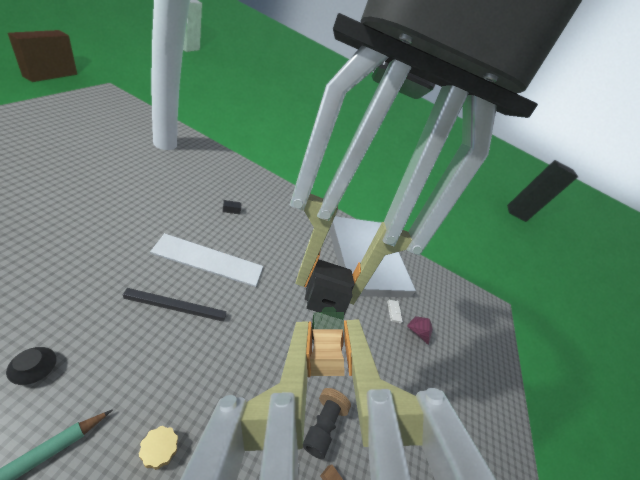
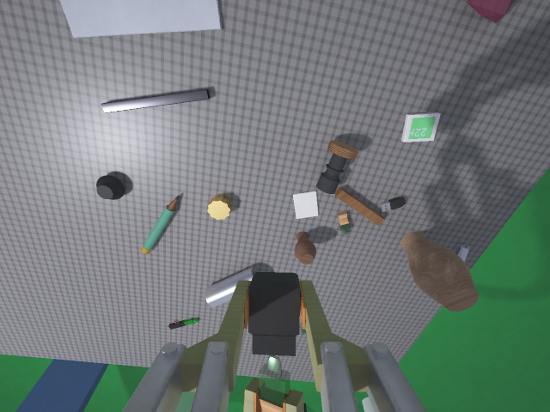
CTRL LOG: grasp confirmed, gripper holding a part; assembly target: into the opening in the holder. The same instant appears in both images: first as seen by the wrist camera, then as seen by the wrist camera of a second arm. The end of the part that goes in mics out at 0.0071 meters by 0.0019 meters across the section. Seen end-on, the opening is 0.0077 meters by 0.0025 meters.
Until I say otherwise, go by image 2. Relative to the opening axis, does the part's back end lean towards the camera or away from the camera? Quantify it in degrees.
Away, 4.5°
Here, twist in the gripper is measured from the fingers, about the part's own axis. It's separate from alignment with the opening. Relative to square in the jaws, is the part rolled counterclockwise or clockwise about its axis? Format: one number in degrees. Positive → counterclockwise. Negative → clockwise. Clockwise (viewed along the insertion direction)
0.2
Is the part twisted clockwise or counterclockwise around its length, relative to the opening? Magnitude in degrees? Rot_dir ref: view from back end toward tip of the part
Counterclockwise, 21.1°
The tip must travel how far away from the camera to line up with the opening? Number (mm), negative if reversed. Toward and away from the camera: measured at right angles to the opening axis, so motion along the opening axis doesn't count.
0.0
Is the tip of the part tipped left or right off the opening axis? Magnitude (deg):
Left, 0.2°
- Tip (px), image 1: [329, 307]
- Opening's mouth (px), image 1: [329, 302]
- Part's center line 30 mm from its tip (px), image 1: [327, 350]
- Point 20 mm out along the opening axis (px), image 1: [329, 324]
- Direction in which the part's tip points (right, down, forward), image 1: [0.05, -0.36, 0.93]
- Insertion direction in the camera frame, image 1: [0.03, -0.29, 0.96]
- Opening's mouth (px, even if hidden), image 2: [274, 345]
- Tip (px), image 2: [274, 356]
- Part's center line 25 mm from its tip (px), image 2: [274, 402]
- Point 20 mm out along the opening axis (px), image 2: [274, 385]
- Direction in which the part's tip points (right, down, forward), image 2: [0.01, -0.99, -0.12]
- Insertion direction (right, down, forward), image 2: [0.01, -1.00, -0.04]
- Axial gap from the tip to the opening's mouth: 5.6 mm
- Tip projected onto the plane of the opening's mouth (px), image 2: [274, 345]
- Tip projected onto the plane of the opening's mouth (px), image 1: [329, 302]
